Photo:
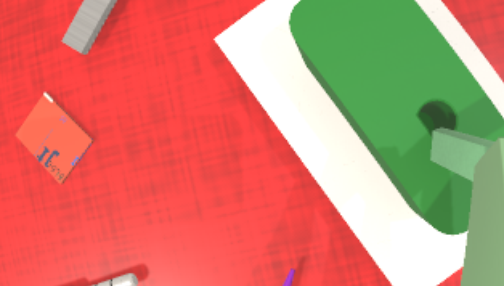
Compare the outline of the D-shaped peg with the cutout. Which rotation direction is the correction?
Counterclockwise
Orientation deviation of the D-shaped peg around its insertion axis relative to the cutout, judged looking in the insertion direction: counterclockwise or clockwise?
clockwise
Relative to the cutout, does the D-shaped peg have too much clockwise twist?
Yes.
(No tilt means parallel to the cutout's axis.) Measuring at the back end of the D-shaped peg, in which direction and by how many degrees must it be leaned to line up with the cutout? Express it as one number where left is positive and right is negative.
+8°
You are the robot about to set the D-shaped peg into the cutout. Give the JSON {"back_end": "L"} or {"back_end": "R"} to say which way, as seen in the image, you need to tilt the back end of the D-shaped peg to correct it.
{"back_end": "L"}
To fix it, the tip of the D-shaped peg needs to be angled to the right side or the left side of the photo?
It needs to be angled to the right side.
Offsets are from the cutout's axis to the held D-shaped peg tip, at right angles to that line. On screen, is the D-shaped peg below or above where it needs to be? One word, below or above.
below
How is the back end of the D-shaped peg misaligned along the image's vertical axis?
Tilted down
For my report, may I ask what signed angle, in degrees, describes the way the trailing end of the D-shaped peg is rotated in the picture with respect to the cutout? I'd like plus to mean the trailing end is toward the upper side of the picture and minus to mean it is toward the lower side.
-8°
